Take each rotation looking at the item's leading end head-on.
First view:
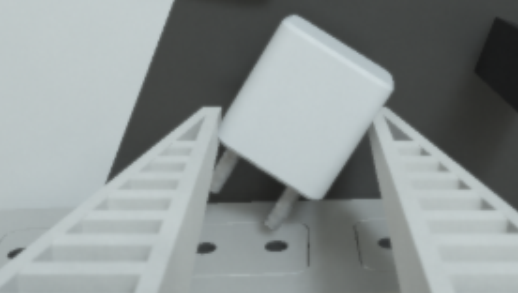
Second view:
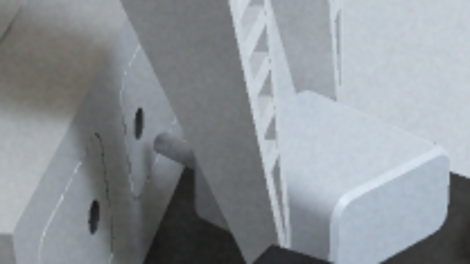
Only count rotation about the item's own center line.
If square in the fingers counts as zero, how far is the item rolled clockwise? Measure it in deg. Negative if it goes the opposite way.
-9

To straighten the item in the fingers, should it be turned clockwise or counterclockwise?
Clockwise

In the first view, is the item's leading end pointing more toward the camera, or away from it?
Away
